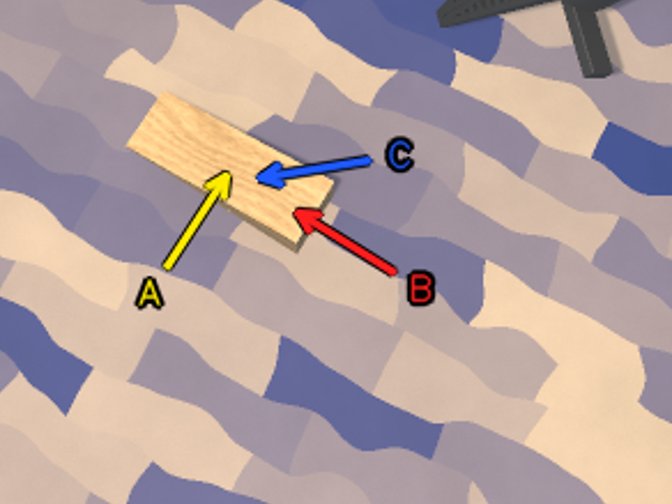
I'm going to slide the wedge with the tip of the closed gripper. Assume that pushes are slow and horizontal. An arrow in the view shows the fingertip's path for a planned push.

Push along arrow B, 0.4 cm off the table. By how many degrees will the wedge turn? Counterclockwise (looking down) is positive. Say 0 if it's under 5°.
0
